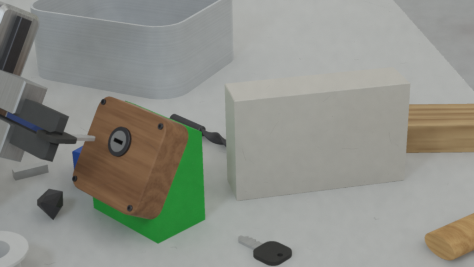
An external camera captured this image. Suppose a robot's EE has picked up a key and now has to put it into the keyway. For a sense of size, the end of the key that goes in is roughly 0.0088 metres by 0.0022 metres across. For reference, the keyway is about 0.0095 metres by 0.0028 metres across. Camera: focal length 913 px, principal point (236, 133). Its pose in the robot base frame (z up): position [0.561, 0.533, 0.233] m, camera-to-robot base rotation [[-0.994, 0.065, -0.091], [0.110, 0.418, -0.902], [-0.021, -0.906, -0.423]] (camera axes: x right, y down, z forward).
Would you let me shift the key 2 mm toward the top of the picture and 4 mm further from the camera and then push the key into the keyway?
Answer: Not yet. That move goes the wrong way. Tilt the key's tail end 11 degrees toward the top of the picture, pivoting on its tip. Shift the key 2 mm toward the top of the picture and 4 mm nearer to the camera. Then guide it straight in.
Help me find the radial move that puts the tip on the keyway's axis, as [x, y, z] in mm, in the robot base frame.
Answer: [-3.6, 2.2, 2.4]
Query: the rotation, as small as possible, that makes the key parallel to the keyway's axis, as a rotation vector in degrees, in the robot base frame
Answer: [7, -9, 0]
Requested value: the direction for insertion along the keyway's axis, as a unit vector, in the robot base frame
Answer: [-0.66, -0.53, -0.53]
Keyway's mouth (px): (118, 141)
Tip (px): (94, 137)
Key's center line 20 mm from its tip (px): (69, 137)
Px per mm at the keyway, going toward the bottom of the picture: 1.5
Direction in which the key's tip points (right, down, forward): [0.67, 0.03, 0.74]
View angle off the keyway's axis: 47 degrees
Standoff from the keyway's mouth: 18 mm
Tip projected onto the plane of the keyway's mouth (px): (113, 143)
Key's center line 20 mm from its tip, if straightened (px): (71, 131)
